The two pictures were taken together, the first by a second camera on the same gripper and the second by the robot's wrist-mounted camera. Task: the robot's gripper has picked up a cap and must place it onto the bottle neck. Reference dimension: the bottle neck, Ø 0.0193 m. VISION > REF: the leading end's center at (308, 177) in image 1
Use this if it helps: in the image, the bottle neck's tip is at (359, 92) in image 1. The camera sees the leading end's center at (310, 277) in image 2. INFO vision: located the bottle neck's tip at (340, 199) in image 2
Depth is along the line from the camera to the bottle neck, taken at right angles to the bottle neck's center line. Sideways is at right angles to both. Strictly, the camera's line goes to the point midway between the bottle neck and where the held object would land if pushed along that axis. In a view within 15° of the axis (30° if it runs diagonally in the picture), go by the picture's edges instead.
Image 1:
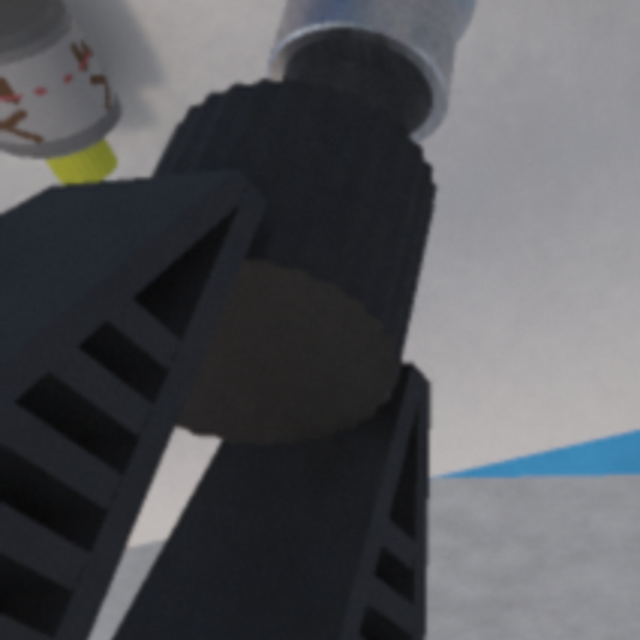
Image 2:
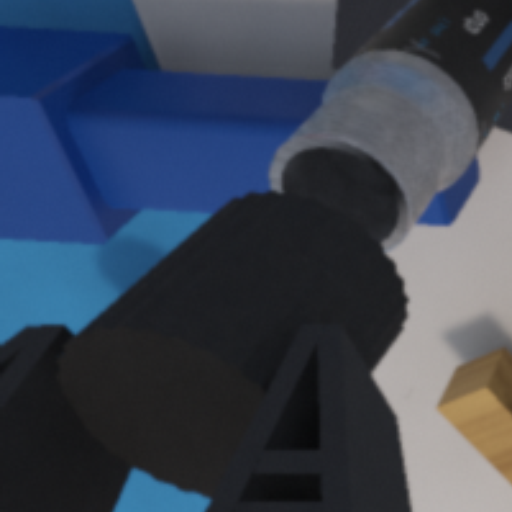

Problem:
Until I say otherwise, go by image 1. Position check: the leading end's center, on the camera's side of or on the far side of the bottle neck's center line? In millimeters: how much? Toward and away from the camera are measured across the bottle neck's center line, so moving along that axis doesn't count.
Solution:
Far side, 3 mm
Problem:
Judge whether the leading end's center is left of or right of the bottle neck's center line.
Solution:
Left
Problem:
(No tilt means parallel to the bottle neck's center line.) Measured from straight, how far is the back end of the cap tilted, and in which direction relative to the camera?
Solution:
3.4°, toward the camera
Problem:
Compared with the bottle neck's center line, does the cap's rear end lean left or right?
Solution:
Left
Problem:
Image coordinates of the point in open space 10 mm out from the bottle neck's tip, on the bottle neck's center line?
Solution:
(347, 148)
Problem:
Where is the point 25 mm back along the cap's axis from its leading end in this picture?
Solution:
(252, 340)
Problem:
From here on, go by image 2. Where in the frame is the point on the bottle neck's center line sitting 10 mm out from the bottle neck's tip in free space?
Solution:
(308, 237)
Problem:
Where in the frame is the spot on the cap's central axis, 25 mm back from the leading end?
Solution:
(194, 406)
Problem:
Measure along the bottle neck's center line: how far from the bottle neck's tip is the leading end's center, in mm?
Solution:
13 mm
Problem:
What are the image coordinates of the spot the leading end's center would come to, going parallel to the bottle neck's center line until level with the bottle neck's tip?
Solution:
(351, 224)
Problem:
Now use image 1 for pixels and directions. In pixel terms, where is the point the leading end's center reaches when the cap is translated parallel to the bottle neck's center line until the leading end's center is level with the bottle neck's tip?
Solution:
(326, 102)
